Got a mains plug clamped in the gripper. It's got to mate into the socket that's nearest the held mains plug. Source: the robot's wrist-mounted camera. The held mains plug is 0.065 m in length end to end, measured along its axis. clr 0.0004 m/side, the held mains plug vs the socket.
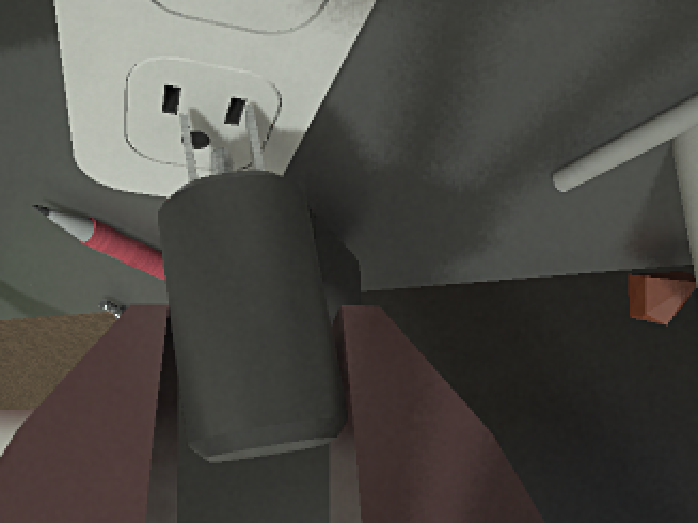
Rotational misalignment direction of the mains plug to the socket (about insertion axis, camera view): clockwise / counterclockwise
counterclockwise

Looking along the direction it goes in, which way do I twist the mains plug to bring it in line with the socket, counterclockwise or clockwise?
Twist it 14° clockwise.

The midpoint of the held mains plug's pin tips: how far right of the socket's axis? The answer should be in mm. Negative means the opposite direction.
4.0

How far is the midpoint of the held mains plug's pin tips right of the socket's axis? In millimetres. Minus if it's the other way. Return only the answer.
4.0

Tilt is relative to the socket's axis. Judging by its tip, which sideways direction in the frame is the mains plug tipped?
Left

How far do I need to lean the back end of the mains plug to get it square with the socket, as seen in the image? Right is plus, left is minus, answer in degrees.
-10°

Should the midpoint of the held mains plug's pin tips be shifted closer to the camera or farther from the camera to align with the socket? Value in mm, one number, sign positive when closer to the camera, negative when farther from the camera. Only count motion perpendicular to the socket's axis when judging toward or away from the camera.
0.3

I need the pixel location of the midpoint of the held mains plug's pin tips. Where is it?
(218, 135)

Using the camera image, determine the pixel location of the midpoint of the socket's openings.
(199, 122)

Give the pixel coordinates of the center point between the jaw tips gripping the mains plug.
(254, 313)

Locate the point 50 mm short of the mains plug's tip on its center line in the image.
(256, 369)

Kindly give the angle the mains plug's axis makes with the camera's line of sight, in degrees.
54 degrees

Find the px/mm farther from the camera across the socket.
3.2

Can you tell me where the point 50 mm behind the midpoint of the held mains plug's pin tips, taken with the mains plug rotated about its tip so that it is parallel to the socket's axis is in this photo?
(210, 371)

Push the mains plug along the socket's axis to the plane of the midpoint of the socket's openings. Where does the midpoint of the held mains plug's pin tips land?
(218, 125)
